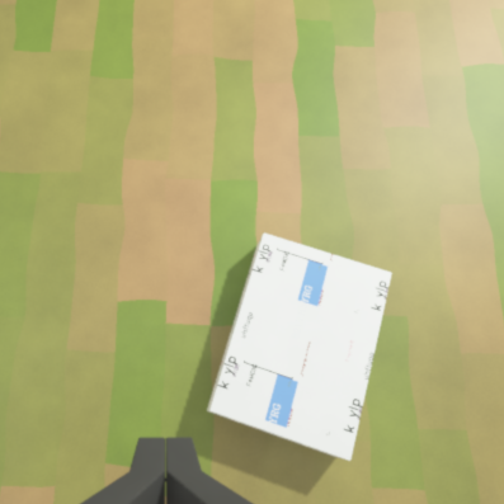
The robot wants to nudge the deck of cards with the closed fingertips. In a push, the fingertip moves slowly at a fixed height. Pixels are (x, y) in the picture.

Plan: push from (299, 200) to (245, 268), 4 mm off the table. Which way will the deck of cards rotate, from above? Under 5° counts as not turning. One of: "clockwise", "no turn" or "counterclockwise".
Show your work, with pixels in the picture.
In the picture, it goes mostly down.
The center of mass is at (299, 341).
The push's line passes left of the center of mass.
Pushing down, left of the center of mass, turns it counterclockwise.
Answer: counterclockwise
